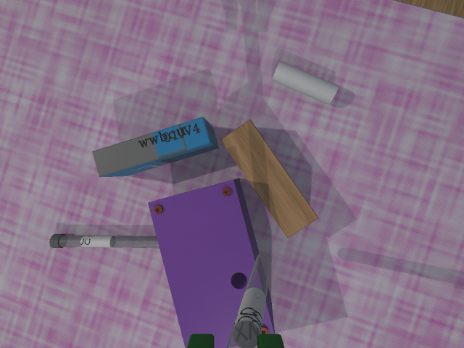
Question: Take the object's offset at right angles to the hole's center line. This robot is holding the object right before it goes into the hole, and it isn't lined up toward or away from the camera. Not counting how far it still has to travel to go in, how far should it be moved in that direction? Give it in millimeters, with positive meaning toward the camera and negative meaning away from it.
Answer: -14 mm
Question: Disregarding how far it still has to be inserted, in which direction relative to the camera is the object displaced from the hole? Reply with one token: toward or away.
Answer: toward
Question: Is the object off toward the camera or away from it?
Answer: toward
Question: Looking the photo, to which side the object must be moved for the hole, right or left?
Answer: Left
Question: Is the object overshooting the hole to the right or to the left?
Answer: right
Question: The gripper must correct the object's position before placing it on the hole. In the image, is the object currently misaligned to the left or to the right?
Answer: To the right
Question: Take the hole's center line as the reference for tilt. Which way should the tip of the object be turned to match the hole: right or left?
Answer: Left
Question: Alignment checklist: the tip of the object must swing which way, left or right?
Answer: left
